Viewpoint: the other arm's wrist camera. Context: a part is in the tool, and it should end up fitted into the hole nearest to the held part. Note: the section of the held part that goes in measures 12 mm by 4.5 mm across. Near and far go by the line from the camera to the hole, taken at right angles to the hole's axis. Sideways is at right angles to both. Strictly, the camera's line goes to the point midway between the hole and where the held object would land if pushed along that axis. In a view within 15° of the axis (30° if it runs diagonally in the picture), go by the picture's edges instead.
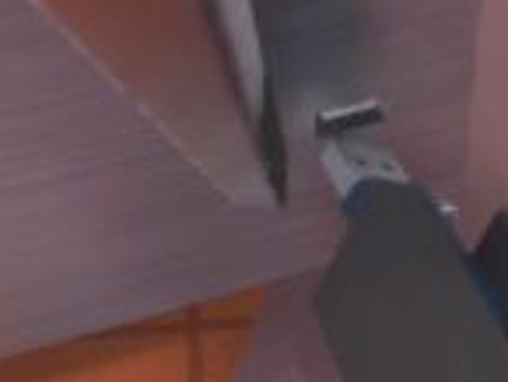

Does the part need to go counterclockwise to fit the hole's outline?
Yes
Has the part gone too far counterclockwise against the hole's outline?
No
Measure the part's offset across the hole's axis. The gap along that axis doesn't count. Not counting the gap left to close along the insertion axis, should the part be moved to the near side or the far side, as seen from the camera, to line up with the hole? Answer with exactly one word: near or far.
near
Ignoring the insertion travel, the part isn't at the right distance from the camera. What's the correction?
Bring it closer to the camera.
